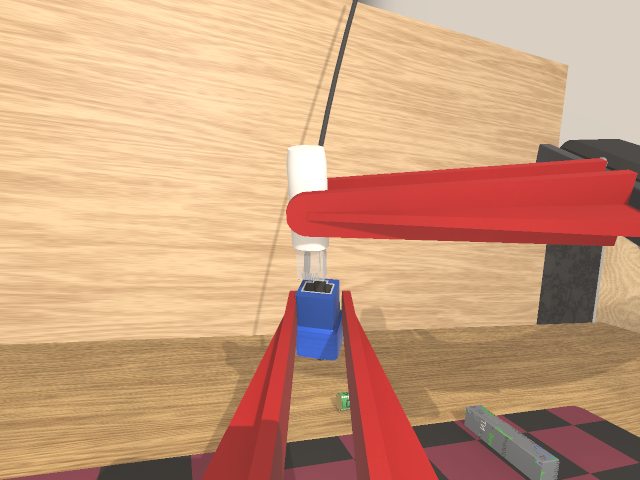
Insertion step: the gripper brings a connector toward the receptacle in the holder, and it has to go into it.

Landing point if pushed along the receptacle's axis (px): [312, 289]

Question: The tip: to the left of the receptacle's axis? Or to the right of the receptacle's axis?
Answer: Left
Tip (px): [312, 276]
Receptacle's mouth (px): [318, 287]

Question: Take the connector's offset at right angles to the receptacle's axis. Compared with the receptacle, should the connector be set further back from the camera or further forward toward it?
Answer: Further back

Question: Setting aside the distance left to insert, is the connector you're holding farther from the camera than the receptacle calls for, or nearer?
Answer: Nearer
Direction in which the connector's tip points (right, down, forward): [0.03, 0.90, 0.43]
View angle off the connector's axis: 59.3°
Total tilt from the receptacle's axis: 0.2°
